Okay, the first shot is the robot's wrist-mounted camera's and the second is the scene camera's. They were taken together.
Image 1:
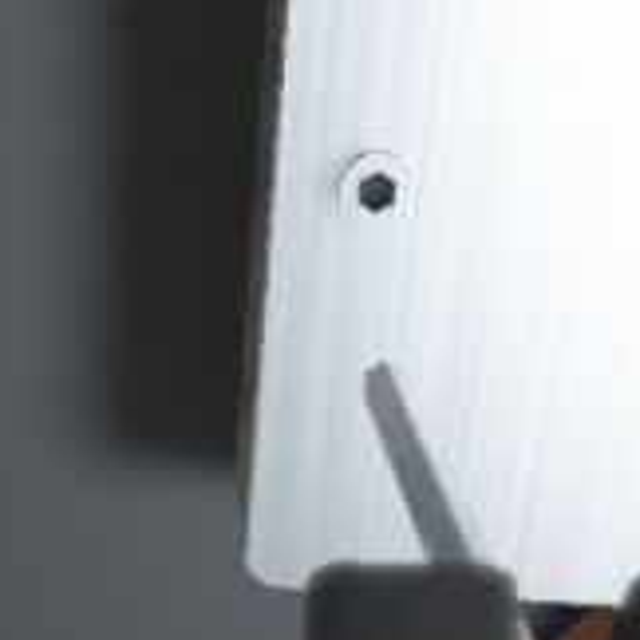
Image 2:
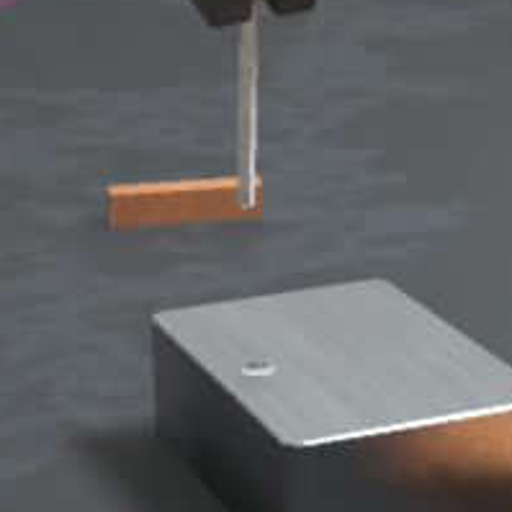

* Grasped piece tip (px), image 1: (383, 381)
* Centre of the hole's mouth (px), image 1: (376, 192)
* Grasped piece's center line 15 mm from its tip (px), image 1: (424, 476)
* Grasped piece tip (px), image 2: (245, 205)
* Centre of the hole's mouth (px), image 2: (257, 365)
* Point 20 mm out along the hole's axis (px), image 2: (253, 265)
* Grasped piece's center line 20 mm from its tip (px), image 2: (247, 102)
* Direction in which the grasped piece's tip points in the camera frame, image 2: [-0.02, 1.00, 0.08]
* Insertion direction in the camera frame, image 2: [0.04, 0.99, 0.10]
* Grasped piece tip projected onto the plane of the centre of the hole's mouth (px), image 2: (252, 372)
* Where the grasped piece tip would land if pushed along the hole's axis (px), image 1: (344, 233)
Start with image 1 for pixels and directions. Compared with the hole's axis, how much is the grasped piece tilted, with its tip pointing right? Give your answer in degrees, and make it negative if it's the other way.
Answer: -3
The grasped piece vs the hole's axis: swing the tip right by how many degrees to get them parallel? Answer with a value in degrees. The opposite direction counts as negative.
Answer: 3
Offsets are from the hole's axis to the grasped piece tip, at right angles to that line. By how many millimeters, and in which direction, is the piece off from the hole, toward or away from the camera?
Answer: 2.3 mm away from the camera
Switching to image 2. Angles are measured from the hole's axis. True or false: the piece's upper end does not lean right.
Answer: false
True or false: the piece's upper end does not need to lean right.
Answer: true
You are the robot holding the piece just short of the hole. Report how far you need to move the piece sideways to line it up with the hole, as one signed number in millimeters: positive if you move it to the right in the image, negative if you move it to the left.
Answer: +1.1 mm
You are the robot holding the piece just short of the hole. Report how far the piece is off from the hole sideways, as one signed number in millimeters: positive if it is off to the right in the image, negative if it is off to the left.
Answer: -1.1 mm
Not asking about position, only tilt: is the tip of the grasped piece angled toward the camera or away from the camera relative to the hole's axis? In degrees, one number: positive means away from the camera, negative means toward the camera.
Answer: -1
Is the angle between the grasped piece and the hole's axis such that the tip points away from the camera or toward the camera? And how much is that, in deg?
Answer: 1 degree toward
